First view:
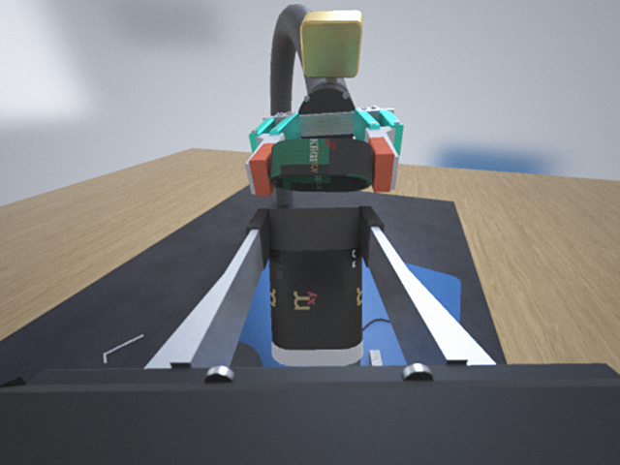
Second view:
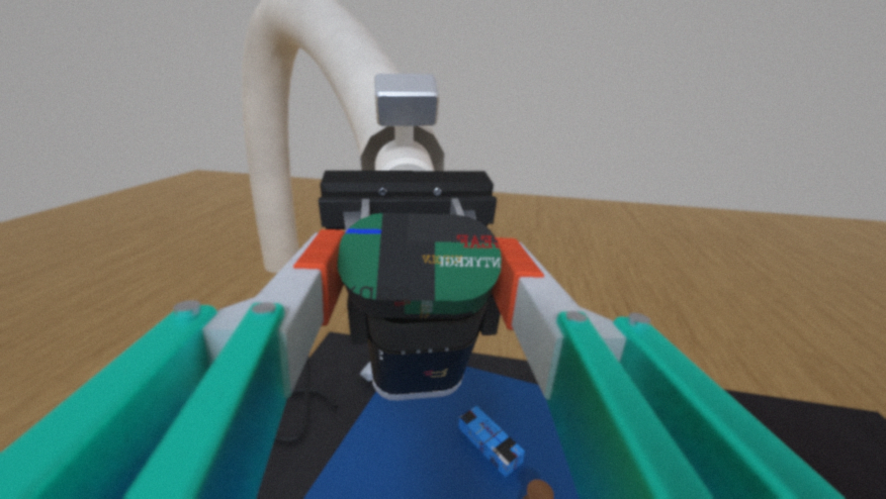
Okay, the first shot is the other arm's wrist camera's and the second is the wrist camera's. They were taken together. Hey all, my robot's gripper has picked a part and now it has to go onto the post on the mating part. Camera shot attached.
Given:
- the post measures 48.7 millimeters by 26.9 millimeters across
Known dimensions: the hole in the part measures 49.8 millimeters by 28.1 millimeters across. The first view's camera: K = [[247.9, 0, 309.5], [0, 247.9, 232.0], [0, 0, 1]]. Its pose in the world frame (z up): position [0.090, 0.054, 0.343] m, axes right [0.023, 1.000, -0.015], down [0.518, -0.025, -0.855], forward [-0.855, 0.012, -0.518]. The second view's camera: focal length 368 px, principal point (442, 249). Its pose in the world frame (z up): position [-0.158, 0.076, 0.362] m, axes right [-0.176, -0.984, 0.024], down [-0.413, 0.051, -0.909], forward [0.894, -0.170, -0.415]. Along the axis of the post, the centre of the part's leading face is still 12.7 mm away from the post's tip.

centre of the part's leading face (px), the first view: (320, 184)
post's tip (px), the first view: (314, 208)
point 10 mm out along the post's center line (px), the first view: (313, 189)
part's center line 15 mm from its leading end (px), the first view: (321, 157)
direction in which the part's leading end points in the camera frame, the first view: [-0.04, 0.99, -0.09]
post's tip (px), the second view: (427, 295)
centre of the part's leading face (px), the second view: (420, 276)
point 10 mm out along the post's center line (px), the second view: (429, 281)
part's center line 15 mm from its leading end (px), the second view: (420, 257)
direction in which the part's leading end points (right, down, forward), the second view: [-0.06, 0.48, 0.87]
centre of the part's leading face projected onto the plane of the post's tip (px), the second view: (418, 294)
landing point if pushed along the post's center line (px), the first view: (320, 208)
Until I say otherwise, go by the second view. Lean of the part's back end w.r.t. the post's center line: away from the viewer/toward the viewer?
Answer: toward
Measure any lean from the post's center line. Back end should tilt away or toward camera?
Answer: away
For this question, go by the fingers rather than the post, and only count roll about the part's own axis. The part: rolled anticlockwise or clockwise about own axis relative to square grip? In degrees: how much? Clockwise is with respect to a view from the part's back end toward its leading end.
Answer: anticlockwise, 0.2°
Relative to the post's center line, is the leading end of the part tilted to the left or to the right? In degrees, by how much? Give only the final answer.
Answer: right, 1.6°
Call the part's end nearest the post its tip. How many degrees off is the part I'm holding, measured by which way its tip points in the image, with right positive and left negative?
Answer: 1.6°
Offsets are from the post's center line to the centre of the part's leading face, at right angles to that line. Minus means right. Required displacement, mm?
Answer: -3.7 mm
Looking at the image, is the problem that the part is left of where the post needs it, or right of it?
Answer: It's left of it.
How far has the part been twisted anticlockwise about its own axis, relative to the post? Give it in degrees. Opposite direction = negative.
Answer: -5.2
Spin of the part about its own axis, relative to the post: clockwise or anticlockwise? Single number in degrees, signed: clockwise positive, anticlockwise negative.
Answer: 5.2
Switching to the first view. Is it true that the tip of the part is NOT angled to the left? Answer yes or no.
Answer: no
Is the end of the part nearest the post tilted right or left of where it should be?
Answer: left
